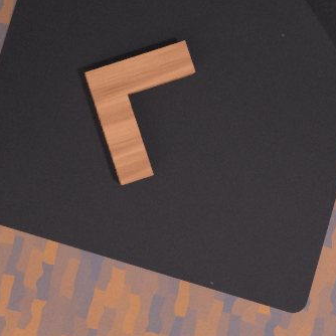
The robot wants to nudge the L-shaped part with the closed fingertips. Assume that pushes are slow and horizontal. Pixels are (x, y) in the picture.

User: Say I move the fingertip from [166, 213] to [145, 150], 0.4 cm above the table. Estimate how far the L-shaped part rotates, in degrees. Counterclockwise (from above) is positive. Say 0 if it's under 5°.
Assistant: 0
